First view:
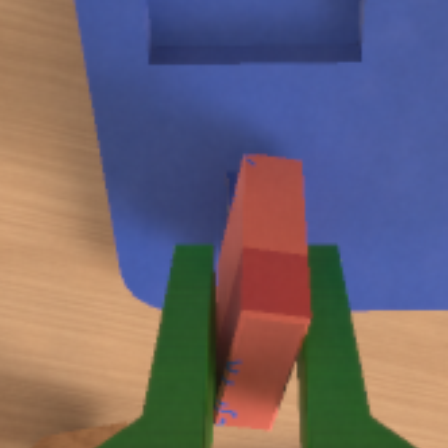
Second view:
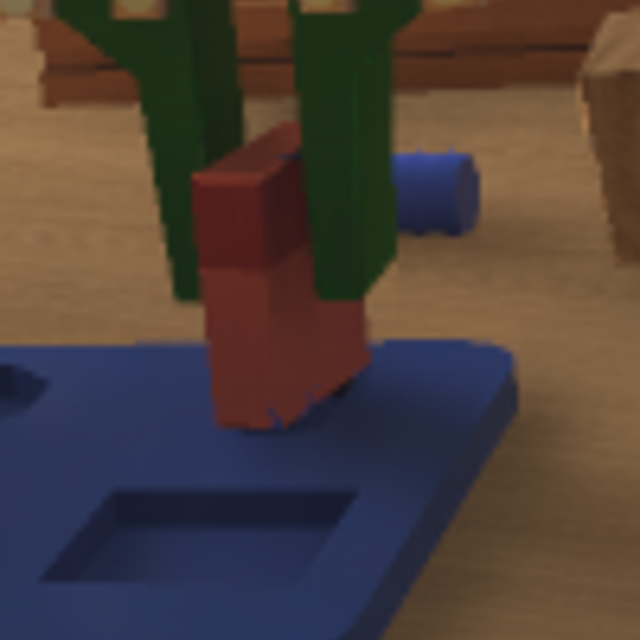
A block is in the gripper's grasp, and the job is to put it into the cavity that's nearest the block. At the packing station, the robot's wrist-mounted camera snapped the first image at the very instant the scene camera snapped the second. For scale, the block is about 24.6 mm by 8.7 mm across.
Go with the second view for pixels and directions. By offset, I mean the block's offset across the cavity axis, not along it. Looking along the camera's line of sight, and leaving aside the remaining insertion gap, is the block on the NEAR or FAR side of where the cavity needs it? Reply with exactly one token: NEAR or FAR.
NEAR
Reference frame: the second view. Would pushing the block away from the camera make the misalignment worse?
No
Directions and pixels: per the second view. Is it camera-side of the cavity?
Yes.
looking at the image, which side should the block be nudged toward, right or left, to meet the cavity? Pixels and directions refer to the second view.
right
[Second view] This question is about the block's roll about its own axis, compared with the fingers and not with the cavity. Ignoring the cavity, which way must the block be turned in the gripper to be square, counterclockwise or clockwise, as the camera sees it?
It must be turned counterclockwise in the gripper.
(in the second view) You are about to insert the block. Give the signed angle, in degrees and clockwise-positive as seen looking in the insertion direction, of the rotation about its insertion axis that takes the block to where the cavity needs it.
-12°
